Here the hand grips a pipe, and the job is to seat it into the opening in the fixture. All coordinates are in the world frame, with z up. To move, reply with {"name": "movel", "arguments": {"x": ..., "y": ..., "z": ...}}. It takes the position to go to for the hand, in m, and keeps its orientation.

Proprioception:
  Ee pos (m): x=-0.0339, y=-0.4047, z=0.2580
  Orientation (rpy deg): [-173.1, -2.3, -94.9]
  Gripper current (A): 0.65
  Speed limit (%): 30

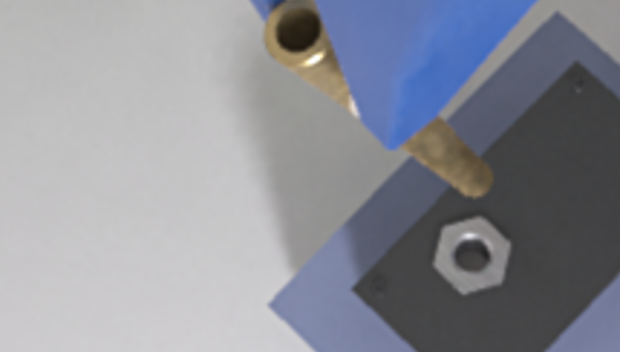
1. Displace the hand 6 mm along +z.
{"name": "movel", "arguments": {"x": -0.0339, "y": -0.4047, "z": 0.2640}}
